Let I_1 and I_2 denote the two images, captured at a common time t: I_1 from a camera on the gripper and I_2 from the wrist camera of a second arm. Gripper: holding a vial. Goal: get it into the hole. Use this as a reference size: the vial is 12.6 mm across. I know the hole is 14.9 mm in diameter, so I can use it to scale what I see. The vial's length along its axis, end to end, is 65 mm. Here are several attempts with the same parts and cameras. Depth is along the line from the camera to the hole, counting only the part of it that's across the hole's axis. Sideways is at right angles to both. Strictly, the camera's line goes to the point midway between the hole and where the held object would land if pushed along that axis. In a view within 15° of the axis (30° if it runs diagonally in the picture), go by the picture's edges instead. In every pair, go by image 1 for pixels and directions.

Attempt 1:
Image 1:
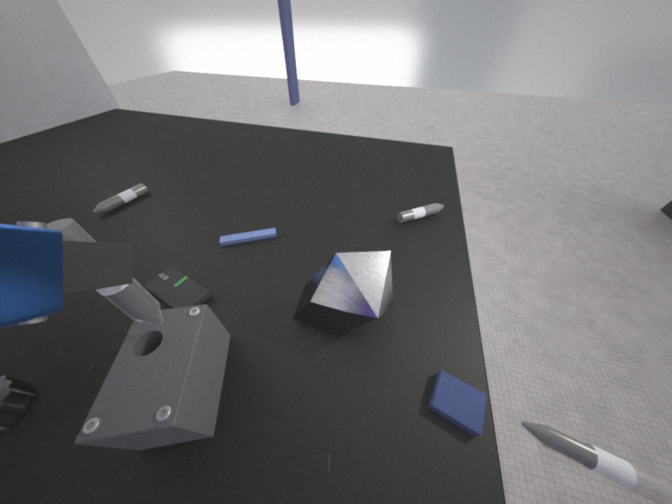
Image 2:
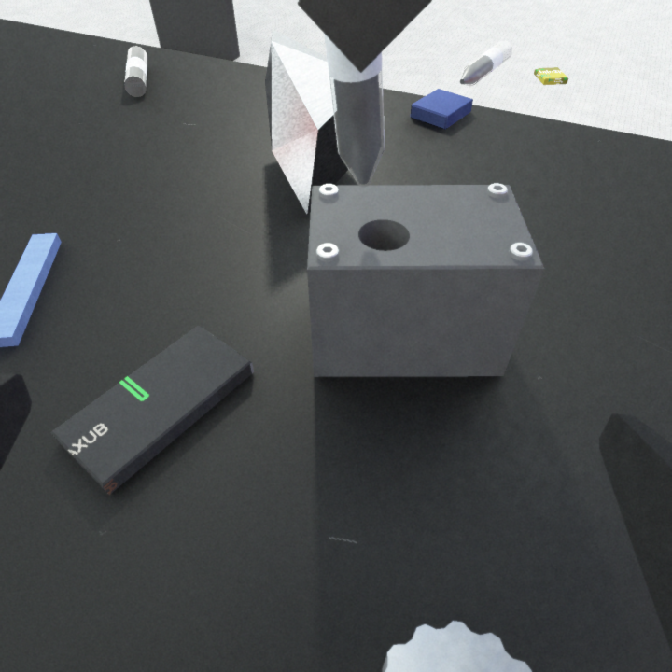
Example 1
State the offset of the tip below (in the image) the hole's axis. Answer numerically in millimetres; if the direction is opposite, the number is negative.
-10.5

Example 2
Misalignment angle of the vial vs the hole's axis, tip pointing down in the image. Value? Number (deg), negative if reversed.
+1.3

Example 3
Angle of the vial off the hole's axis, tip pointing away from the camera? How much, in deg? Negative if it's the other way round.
-7.9

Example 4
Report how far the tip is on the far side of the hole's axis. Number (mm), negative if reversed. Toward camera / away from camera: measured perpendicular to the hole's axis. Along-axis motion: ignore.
-4.3
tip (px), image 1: x=159, y=322
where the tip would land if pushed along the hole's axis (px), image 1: x=169, y=330

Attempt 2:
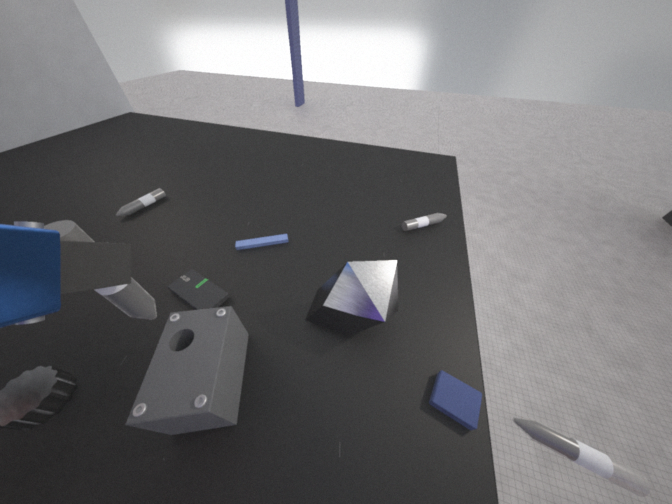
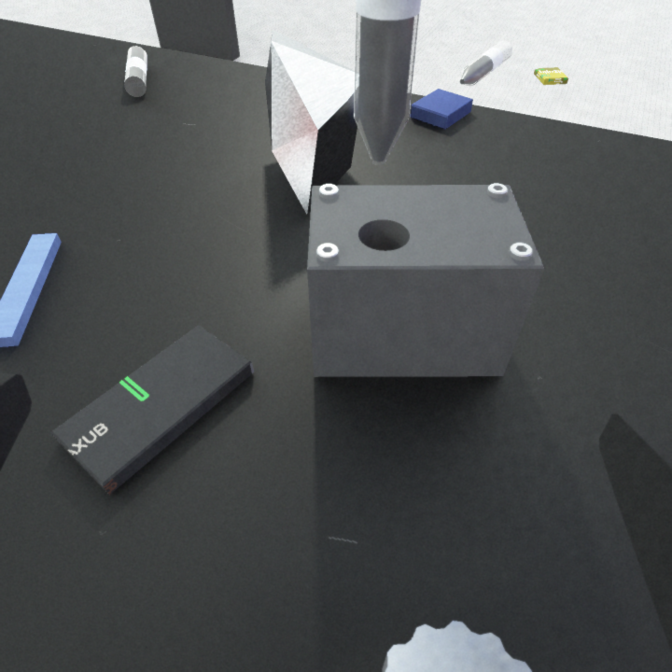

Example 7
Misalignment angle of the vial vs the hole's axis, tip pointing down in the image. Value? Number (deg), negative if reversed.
0.0

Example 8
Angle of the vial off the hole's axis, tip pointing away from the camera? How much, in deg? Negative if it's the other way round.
0.0

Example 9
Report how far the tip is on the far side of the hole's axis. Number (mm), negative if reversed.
+5.8
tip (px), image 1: x=153, y=317
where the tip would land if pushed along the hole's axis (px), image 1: x=175, y=335

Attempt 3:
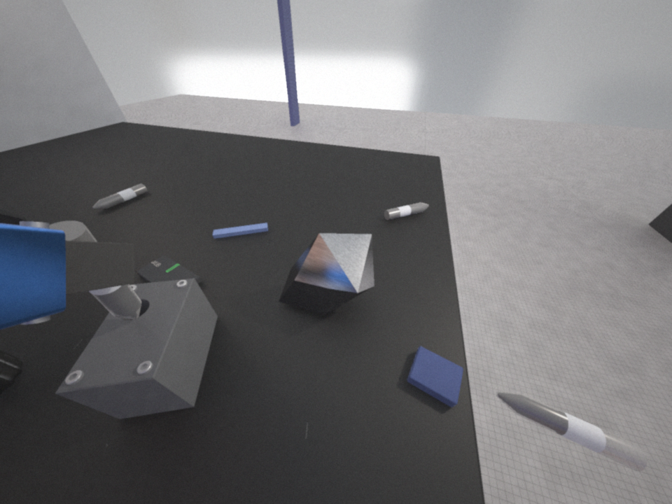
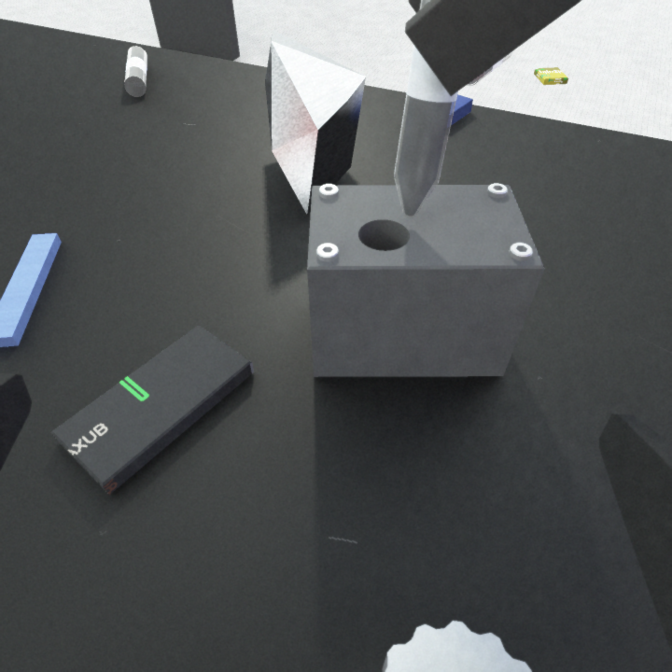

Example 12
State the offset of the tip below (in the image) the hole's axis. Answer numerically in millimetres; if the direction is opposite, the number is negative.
+2.3

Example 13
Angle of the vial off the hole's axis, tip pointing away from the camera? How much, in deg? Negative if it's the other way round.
+11.4

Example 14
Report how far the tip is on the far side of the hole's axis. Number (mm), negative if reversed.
-8.6
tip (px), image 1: x=135, y=316
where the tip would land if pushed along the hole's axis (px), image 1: x=138, y=319

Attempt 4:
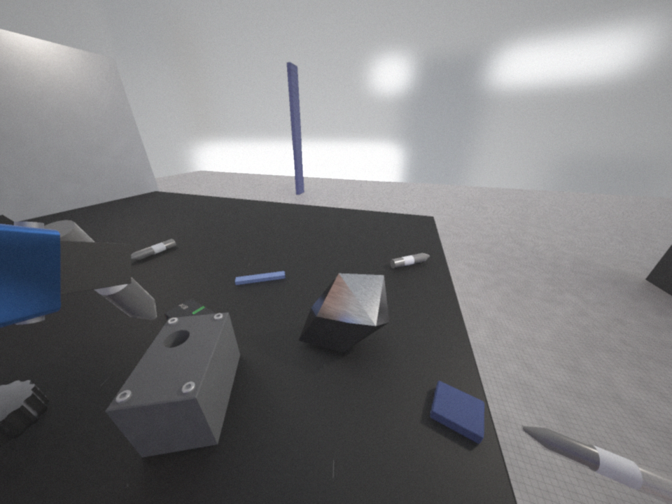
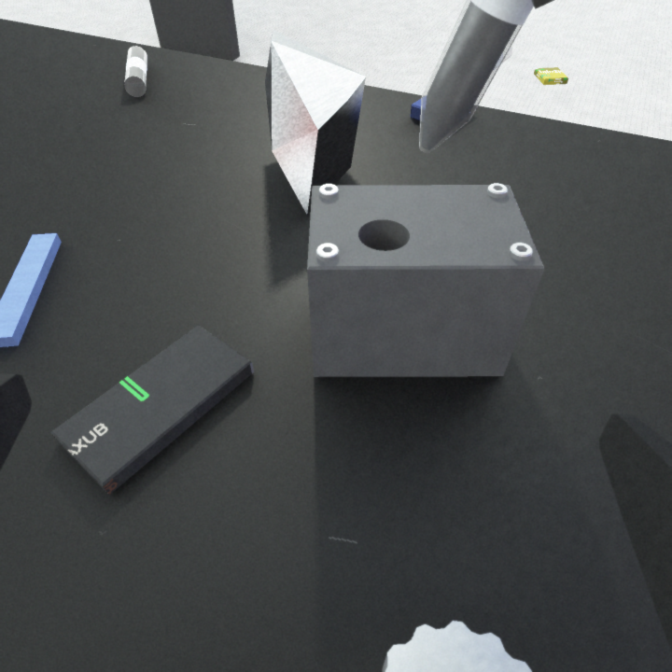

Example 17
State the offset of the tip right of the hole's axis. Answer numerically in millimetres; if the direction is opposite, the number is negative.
-5.9

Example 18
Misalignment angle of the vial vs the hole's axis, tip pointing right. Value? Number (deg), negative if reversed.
+13.0

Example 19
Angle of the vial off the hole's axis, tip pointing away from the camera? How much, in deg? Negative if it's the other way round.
+13.9

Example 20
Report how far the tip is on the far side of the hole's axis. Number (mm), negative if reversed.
-6.1
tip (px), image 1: x=153, y=317
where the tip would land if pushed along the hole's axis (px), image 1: x=168, y=349
